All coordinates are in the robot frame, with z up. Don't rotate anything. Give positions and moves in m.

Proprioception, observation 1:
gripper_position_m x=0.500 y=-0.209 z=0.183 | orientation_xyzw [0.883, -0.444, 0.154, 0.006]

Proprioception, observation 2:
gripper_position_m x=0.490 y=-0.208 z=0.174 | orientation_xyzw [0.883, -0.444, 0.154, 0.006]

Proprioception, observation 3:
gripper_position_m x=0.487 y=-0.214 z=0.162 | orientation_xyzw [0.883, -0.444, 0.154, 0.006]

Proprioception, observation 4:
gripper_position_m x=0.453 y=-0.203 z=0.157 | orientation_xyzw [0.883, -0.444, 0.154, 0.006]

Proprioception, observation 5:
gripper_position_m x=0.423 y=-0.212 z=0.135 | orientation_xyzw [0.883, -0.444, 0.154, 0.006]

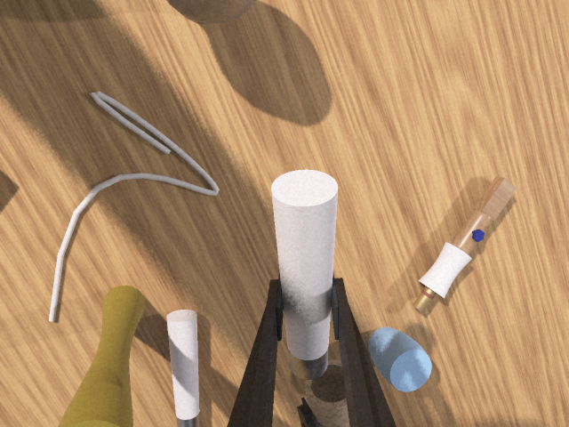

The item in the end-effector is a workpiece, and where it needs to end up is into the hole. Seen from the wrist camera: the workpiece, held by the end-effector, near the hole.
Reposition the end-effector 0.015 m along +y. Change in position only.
x=0.000 y=0.015 z=0.000
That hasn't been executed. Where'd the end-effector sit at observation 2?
x=0.490 y=-0.208 z=0.174
